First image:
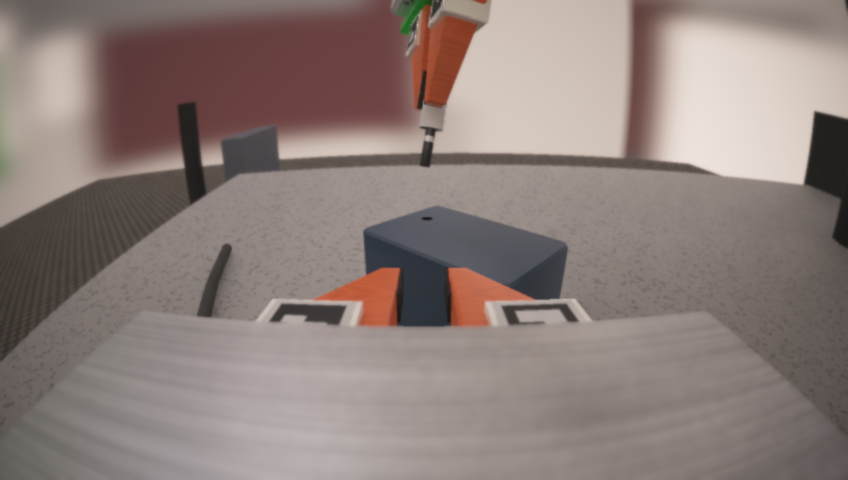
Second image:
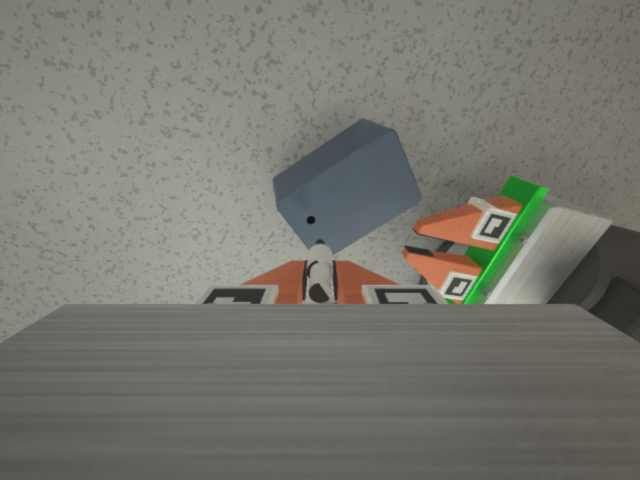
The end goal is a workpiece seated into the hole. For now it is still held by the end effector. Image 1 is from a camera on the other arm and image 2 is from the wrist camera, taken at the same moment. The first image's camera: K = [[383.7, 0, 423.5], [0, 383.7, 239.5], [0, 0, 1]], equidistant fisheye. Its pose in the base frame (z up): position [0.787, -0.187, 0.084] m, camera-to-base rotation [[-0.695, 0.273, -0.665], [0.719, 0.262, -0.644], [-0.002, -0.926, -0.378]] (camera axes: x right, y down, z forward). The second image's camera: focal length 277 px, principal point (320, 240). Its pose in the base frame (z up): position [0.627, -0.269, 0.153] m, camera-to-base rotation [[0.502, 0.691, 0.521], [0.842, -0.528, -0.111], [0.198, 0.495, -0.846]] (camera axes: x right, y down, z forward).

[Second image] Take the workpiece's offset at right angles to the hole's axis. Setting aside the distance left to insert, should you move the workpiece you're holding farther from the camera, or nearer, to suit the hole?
Nearer
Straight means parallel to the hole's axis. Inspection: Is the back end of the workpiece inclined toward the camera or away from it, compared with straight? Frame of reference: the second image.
The back end is inclined 16° toward the camera.
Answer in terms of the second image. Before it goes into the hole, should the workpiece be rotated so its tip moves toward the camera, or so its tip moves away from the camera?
It should be rotated so its tip moves toward the camera.
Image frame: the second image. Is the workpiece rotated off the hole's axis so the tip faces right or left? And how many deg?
7° right
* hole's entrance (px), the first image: (427, 218)
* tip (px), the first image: (424, 166)
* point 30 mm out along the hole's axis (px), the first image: (427, 139)
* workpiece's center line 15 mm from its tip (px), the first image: (431, 126)
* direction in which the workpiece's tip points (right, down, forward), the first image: [-0.16, 0.98, 0.14]
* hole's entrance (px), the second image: (311, 220)
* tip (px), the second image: (319, 243)
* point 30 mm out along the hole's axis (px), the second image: (324, 254)
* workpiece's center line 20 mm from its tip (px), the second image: (319, 261)
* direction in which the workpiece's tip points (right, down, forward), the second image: [0.00, -0.30, 0.95]
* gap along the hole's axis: 20.1 mm
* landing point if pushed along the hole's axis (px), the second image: (311, 222)
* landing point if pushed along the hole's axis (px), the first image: (424, 219)
